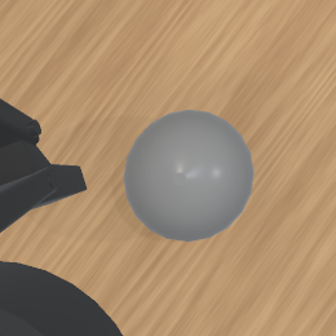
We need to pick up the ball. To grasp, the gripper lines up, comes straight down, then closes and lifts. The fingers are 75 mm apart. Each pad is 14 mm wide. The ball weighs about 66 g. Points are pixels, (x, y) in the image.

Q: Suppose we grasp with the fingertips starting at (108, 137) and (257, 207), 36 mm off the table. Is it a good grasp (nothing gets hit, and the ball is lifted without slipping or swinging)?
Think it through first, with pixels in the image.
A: Way in: clear.
The fingers overlap it by 23 mm from their tips.
Width at the pads: 56 mm
Once gripped, the pads press on it about 10° from head-on.
Weight: about 66 g
Center of mass: (189, 174), 0 mm horizontally from the middle of where it's gripped
The pads can hold that.
Answer: Yes.
